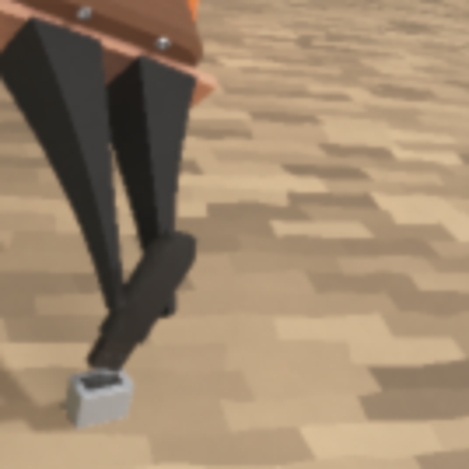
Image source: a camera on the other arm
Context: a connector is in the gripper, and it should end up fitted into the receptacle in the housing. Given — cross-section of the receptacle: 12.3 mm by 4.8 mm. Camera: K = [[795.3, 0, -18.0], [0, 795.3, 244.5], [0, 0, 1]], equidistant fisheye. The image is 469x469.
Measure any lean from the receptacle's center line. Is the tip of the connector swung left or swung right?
It's swung left.

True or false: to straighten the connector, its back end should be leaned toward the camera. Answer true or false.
true

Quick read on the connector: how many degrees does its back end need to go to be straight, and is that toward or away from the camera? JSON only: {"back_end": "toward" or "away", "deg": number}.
{"back_end": "toward", "deg": 11}

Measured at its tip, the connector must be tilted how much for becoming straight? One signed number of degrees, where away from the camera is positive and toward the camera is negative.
+11°
